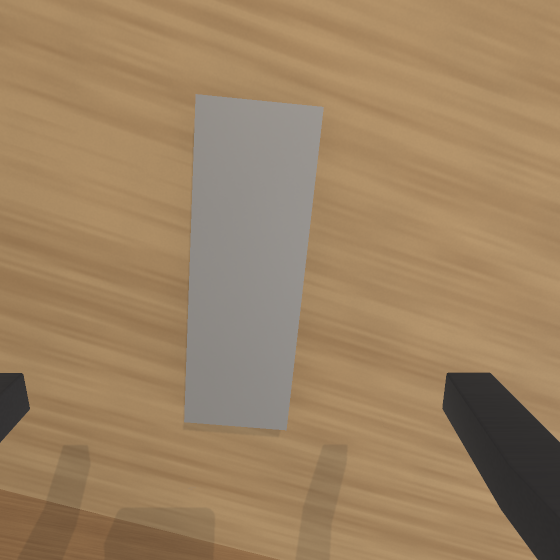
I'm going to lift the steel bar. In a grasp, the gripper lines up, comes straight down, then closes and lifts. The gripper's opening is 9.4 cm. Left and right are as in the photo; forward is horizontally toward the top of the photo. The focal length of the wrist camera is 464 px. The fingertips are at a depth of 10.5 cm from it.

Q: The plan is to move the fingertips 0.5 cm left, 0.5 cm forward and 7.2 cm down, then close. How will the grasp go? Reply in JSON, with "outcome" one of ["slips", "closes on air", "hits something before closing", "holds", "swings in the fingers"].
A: {"outcome": "holds"}

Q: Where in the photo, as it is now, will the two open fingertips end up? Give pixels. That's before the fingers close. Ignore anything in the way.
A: [113, 276] and [367, 276]

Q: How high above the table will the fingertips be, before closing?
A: 0.4 cm

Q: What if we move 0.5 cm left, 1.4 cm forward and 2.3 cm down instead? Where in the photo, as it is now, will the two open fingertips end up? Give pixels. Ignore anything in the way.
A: [44, 296] and [401, 296]

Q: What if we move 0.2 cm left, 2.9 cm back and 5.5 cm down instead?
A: [115, 379] and [378, 379]
